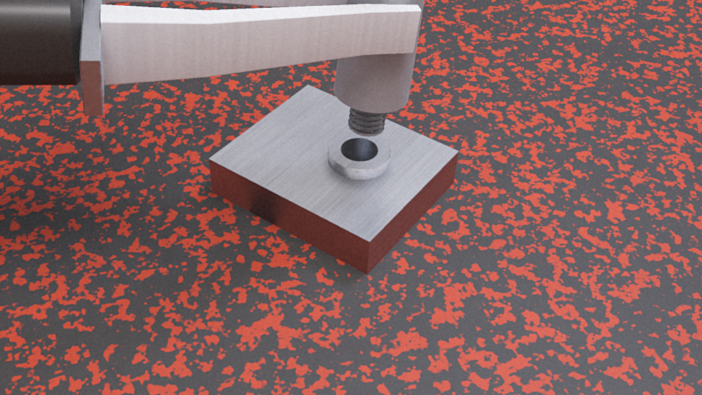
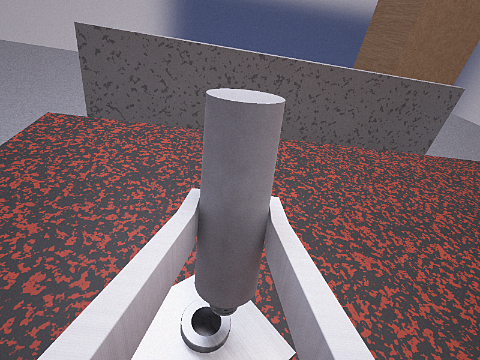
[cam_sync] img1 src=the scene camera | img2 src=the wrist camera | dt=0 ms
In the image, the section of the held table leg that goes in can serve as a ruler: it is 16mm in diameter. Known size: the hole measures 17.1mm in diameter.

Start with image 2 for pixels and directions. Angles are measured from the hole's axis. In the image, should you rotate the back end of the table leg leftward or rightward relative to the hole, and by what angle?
Rightward, 5°

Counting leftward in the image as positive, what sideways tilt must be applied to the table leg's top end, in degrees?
-5°

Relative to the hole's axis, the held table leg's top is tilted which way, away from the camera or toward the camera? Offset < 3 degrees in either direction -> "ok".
Away

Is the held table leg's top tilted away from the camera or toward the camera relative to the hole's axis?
Away
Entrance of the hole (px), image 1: (359, 149)
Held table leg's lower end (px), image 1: (365, 127)
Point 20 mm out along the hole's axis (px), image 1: (361, 113)
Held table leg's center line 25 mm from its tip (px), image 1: (373, 76)
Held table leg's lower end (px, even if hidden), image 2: (223, 303)
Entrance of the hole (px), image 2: (206, 320)
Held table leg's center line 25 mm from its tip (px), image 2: (227, 268)
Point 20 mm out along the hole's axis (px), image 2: (210, 299)
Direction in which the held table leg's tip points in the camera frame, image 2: [-0.09, 0.89, 0.45]
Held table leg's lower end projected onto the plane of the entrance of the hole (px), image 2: (219, 322)
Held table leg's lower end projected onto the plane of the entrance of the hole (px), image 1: (363, 159)

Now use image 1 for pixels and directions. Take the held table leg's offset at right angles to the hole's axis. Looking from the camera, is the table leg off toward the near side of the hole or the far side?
Near side

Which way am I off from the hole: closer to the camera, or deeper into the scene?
Closer to the camera.
